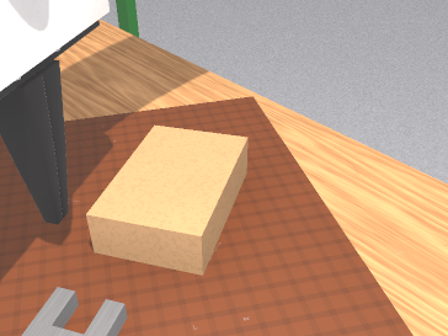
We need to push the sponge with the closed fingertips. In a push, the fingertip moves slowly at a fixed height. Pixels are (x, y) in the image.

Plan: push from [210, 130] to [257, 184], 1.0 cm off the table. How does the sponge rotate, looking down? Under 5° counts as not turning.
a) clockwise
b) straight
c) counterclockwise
a
